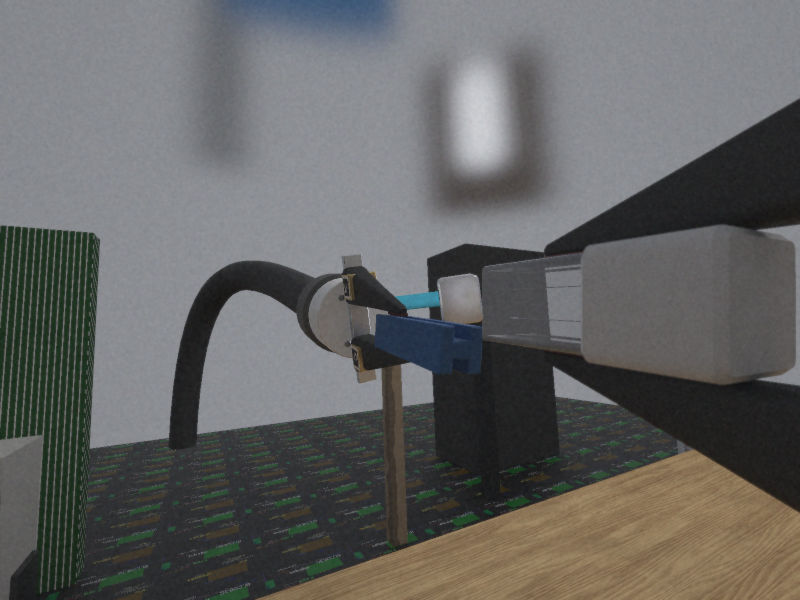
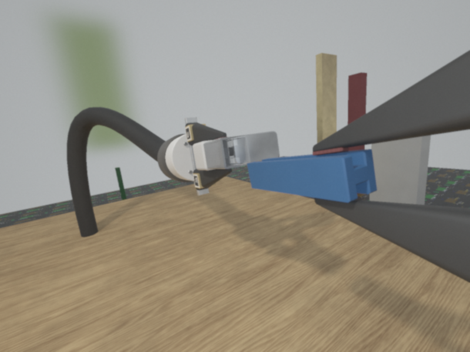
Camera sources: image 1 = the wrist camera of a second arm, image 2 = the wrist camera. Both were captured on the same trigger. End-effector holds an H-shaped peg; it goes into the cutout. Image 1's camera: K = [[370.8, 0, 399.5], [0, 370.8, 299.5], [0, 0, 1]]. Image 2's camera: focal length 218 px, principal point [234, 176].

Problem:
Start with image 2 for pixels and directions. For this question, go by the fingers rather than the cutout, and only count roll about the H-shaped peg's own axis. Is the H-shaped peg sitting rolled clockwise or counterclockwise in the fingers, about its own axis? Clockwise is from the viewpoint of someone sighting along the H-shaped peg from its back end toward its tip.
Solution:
Counterclockwise
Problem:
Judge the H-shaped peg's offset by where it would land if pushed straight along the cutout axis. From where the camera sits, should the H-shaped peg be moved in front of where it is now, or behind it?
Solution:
in front
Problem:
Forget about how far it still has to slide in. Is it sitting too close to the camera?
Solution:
No
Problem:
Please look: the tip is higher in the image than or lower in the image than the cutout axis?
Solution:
Lower
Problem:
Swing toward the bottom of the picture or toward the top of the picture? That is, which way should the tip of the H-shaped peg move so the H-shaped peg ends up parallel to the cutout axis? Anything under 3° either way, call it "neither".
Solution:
neither
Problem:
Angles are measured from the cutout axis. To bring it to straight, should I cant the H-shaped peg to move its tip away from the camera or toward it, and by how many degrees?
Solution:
Tip toward the camera, 4°
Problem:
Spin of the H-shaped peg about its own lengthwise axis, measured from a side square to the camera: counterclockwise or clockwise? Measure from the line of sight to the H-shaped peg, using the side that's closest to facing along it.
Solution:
Counterclockwise
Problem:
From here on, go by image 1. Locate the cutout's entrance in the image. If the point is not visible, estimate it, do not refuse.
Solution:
[511, 303]
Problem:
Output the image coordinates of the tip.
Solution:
[462, 350]
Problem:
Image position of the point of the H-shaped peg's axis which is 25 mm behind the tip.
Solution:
[432, 342]
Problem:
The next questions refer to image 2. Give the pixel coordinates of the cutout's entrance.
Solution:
[236, 151]
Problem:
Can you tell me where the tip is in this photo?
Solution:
[259, 173]
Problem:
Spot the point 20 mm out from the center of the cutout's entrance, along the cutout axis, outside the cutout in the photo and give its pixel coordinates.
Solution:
[249, 150]
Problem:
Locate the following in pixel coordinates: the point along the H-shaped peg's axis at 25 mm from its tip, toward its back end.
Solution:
[279, 173]
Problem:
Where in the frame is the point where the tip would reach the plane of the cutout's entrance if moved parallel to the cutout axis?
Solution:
[245, 172]
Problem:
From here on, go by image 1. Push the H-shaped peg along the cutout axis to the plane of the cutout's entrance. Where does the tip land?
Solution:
[496, 357]
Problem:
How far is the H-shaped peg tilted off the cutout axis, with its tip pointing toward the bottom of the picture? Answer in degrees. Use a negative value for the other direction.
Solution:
2
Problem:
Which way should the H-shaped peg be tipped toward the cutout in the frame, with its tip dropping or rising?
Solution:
rising
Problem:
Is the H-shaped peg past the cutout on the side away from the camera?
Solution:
No
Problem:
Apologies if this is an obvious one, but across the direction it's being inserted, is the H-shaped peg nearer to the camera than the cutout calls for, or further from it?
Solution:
nearer
